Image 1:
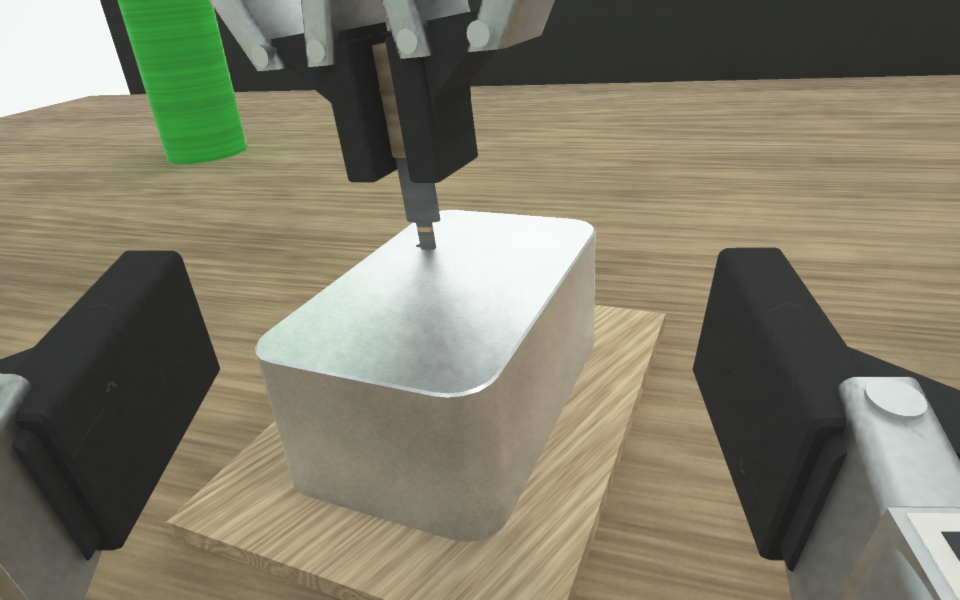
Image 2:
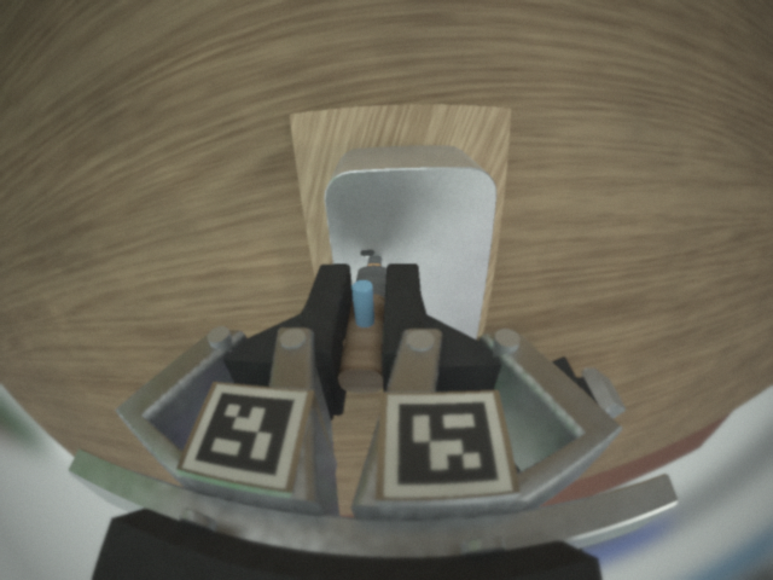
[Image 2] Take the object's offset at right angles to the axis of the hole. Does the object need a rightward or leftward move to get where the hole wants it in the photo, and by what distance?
Leftward, 2.4 mm
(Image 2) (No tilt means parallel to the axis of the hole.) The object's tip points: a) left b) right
b
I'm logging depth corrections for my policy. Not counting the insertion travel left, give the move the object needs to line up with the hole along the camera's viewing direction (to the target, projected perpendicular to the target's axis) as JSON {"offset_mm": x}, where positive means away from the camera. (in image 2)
{"offset_mm": -1.6}
